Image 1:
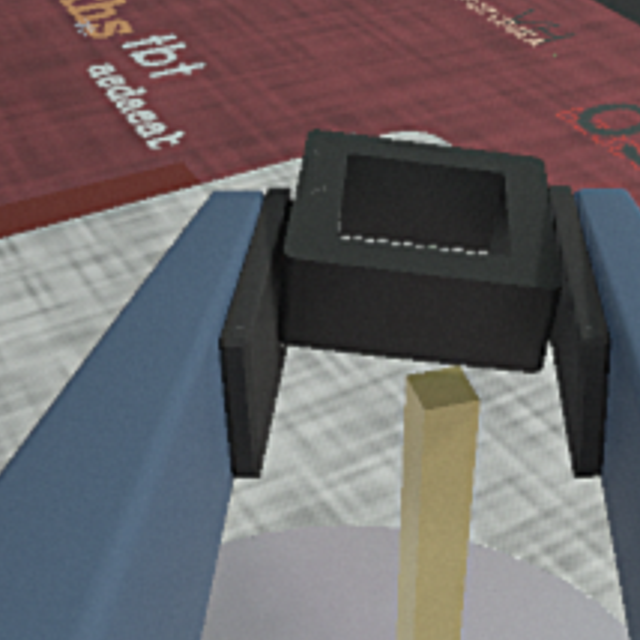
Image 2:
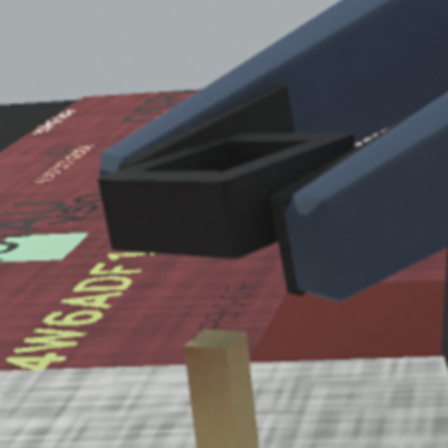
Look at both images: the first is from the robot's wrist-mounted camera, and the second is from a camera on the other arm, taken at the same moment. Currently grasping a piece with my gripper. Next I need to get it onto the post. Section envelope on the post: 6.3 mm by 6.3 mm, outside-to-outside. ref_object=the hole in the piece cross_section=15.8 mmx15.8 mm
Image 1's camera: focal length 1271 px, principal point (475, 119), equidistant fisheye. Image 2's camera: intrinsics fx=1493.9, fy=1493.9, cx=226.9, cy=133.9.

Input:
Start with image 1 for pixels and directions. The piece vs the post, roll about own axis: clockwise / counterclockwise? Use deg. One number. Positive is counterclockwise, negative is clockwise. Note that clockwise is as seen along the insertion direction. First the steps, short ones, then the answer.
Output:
Across its bottom, its midline runs from (288, 272) to (535, 301)
Matched to the post, that would run from (291, 296) to (526, 277)
So it's rolled about 20° clockwise
=> -20
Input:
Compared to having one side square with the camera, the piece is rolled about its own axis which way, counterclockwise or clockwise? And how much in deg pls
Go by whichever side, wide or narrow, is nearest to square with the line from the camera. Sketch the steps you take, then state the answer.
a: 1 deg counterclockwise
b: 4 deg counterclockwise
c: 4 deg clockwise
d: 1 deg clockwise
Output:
Across its bottom, its midline runs from (288, 272) to (535, 301)
Square to the camera, that would run from (289, 267) to (535, 305)
So it's rolled about 4° counterclockwise
=> b
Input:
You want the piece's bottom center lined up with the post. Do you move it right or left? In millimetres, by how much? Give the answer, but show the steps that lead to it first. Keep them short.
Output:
Bottom at (412, 287), post at (442, 387)
Gap along the axis ≈ 15.0 mm
Pushed straight on, it lands at (407, 404)
Its miss has a component of 34.1 px left
Scale that way ≈ 9.46 px/mm
Offset = 34.1 / 9.46 = 3.6 mm
=> Right, 3.6 mm
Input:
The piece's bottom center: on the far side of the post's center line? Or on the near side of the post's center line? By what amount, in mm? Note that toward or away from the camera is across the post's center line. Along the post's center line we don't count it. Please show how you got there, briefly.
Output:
Image 1: bottom at (412, 287), post at (442, 387)
Image 2: bottom at (238, 228), post at (215, 338)
Let g be the gap along the axis, d the offset away from image 1's camera, and s the offset to the right in image 1
s ≈ -3.6 mm
In image 1 it looks 9.6 mm out along the axis: 0.78 g + 0.63 d + 0.01 s = 9.6
In image 2 it looks 13.8 mm out along the axis: 0.94 g - 0.22 d + 0.26 s = 13.8
Solving: g = 14.9 mm, d = -3.2 mm
=> Near side, 3.2 mm
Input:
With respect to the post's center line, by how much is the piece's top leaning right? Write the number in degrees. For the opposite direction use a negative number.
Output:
5
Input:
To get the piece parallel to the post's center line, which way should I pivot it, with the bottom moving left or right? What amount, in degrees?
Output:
Right, 5 deg
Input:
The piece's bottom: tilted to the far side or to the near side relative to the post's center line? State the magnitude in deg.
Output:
Near side, 1 deg
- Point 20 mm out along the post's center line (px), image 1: (452, 229)
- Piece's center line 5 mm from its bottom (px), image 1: (419, 244)
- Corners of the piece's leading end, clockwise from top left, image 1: (300, 208), (528, 236), (544, 377), (274, 346)
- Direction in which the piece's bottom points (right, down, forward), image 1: [-0.15, 0.89, 0.44]
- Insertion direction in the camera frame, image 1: [-0.06, 0.89, 0.45]
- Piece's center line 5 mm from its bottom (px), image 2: (231, 191)
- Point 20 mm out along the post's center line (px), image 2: (197, 193)
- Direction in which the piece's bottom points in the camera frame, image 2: [0.18, 0.97, 0.16]
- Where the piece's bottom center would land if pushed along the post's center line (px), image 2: (250, 336)
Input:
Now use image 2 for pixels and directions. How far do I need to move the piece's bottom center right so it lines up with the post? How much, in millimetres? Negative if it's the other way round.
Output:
-4.7
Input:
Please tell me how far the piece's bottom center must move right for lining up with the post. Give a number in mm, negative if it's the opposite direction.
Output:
-4.7
